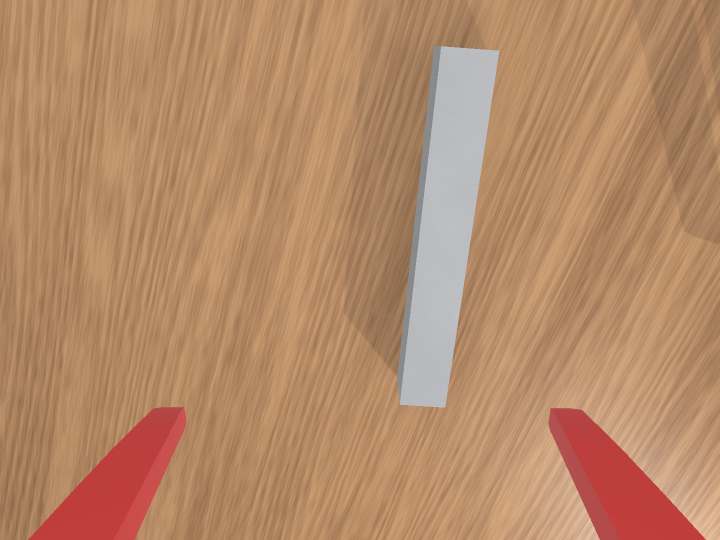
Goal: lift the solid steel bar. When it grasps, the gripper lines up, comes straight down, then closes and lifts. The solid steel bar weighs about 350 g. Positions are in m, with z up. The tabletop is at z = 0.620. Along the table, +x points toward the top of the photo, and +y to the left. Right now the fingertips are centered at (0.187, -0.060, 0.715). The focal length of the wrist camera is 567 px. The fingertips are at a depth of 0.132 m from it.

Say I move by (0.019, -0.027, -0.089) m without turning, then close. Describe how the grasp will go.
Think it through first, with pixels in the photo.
Open fingertips: (326, 223) and (558, 223)
Their height above the table: 0.006 m
Way in: clear.
The fingers overlap it by 0.014 m from their tips.
Width at the pads: 0.017 m
Once gripped, the pads press on it head-on.
Weight: about 350 g
Center of mass: (440, 240), 0.005 m horizontally from the middle of where it's gripped
The pads can hold that.
Answer: It's held firmly, and lifts cleanly.

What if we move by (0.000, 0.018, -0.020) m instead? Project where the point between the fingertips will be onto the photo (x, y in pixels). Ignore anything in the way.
(299, 369)

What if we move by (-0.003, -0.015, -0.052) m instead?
(412, 323)

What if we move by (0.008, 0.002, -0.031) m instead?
(360, 322)
